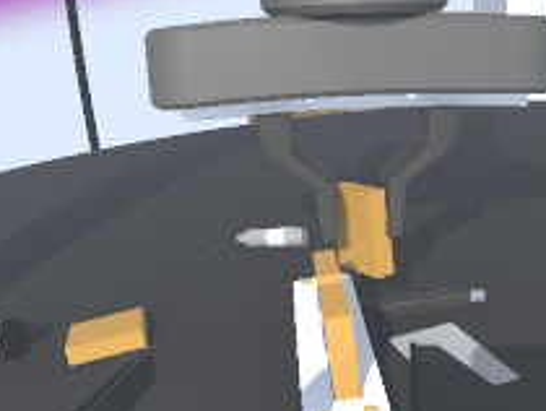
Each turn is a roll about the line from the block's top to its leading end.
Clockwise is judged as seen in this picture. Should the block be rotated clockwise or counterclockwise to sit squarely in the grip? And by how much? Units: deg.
29° clockwise
